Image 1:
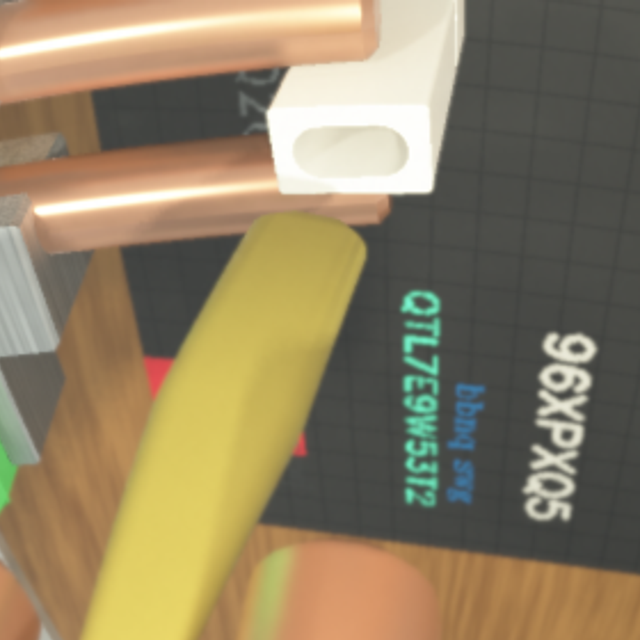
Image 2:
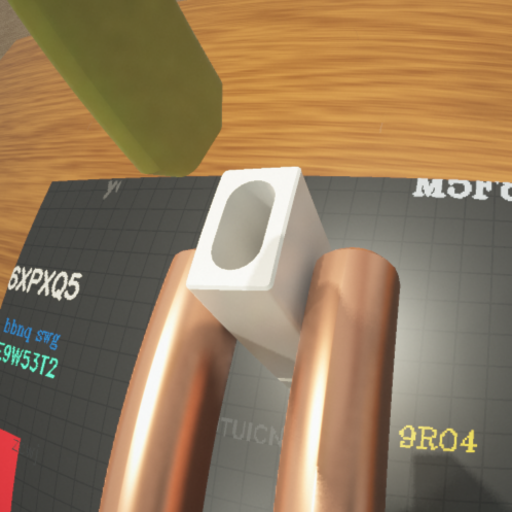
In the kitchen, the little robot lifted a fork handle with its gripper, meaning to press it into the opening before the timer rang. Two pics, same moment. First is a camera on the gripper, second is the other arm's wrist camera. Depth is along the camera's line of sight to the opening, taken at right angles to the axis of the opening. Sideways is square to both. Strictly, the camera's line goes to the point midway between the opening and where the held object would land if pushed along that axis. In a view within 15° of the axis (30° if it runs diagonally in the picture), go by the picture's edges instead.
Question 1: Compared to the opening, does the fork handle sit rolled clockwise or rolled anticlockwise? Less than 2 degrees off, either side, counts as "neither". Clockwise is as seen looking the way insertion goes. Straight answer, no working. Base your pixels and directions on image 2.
Clockwise
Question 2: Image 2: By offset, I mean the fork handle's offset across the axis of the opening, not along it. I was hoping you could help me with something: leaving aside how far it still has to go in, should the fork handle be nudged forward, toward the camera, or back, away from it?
back
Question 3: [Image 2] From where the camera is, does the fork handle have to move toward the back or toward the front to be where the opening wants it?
back
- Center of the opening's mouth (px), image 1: x=350, y=152
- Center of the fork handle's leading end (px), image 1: x=314, y=228
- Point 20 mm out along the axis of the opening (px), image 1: x=321, y=241
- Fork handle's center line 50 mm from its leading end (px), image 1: x=181, y=526
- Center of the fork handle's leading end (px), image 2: x=197, y=147
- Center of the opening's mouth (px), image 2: x=243, y=222
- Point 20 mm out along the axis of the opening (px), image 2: x=182, y=111
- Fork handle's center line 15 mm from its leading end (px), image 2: x=125, y=42
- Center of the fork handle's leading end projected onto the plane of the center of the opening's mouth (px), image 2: x=246, y=232
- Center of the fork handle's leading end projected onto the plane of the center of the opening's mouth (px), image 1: x=338, y=158
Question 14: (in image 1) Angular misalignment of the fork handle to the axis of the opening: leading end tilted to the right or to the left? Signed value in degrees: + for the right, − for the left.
4
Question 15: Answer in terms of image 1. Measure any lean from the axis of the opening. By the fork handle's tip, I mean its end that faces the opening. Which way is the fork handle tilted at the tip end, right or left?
Right
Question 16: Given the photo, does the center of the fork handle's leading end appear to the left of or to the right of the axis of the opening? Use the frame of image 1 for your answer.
Left
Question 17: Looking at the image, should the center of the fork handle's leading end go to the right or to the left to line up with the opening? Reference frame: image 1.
Right
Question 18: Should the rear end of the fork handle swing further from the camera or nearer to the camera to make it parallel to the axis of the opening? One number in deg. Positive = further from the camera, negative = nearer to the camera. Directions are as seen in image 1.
6
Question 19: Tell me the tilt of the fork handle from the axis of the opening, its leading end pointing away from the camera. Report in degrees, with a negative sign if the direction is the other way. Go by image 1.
6
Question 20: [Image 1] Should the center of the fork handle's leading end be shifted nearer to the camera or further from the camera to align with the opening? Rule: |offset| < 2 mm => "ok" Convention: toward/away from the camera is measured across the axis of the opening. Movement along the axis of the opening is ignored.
ok
